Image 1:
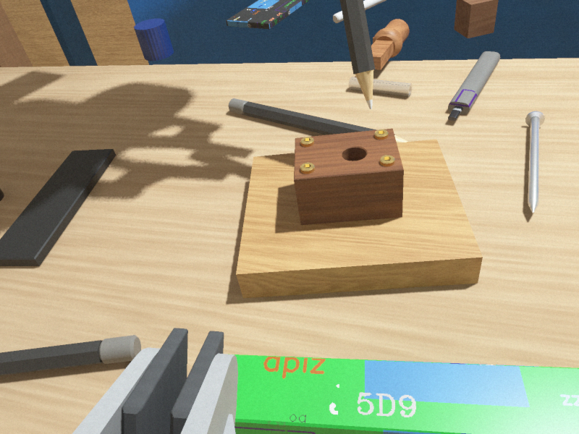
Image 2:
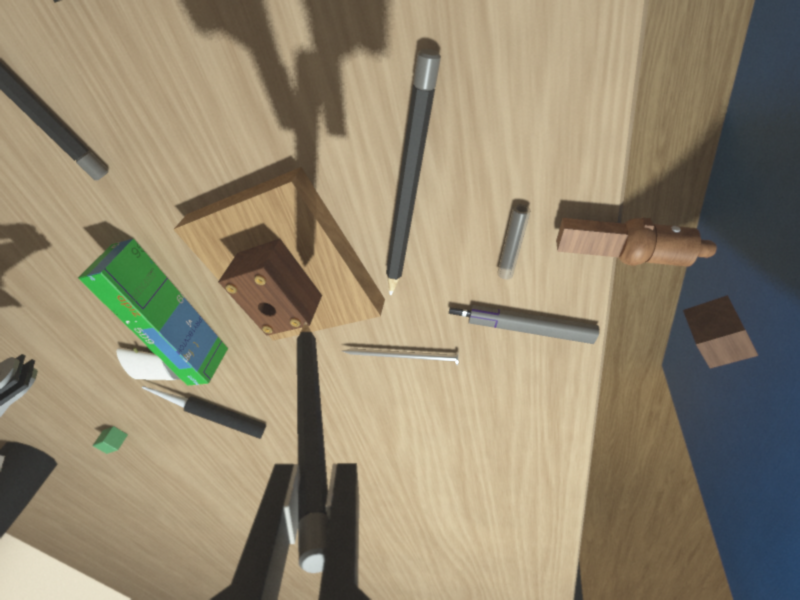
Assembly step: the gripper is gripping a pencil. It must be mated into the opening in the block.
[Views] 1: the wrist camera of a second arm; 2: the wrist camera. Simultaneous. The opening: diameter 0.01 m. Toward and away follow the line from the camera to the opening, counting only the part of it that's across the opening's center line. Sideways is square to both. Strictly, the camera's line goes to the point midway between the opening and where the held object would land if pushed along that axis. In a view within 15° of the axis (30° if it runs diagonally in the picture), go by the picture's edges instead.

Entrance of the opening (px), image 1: (354, 153)
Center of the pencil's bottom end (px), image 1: (370, 109)
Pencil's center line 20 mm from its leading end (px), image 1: (362, 61)
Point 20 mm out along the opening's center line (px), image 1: (351, 109)
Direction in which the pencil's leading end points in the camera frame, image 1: [0.22, 0.95, 0.23]
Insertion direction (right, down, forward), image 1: [0.13, 0.75, 0.64]
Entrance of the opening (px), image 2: (266, 309)
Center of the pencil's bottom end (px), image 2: (305, 322)
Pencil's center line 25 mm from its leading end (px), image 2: (306, 348)
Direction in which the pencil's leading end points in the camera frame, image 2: [-0.19, -0.44, 0.88]
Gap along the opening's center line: 7.0 mm
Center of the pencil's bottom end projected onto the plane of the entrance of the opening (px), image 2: (309, 313)
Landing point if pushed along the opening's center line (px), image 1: (371, 123)
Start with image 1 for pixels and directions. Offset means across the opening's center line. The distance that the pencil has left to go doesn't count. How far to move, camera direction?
22.5 mm toward the camera.
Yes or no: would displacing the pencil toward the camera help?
Yes
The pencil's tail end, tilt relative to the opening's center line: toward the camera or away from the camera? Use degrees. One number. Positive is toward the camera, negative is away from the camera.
-26
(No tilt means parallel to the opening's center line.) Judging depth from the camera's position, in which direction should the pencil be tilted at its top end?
Toward the camera's position
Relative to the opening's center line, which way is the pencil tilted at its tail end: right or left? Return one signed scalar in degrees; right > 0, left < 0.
-8
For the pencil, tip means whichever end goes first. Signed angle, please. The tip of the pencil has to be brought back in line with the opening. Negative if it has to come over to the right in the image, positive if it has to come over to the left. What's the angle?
8°
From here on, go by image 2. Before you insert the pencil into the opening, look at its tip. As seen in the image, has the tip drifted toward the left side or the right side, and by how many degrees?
The left side, 10 degrees
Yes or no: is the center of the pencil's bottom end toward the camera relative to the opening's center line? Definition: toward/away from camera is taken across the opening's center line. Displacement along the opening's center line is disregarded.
Yes
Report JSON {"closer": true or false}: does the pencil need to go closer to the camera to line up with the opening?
{"closer": false}
